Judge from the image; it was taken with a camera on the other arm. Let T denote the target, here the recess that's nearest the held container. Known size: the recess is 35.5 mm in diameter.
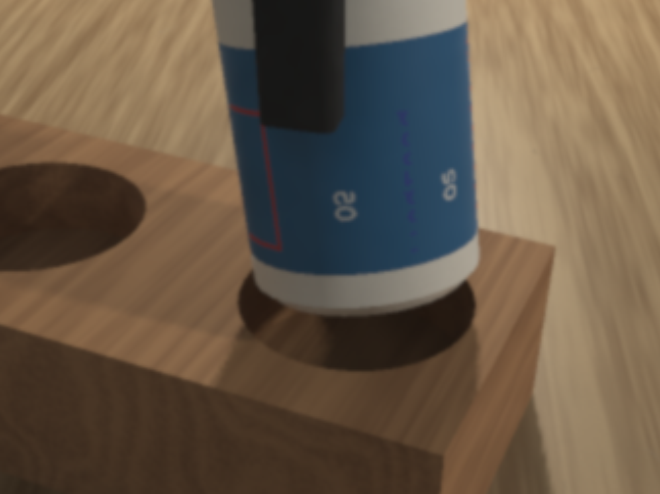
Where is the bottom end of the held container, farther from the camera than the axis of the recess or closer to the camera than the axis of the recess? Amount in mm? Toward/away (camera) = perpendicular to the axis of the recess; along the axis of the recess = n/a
0.3 mm farther

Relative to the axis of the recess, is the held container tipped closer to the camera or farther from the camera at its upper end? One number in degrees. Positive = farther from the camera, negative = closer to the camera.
12

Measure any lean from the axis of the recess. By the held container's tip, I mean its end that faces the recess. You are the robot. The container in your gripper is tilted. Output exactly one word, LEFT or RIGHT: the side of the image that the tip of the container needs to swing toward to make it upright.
LEFT

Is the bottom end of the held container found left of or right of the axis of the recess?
Right

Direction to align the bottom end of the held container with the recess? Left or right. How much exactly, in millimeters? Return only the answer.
1.5 mm left
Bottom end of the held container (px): (368, 276)
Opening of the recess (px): (357, 297)
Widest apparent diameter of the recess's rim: 237 px
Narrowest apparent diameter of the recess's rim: 135 px
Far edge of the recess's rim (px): (359, 236)
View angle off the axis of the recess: 56 degrees
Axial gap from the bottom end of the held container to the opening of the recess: 3.6 mm
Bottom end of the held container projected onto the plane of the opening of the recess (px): (368, 296)
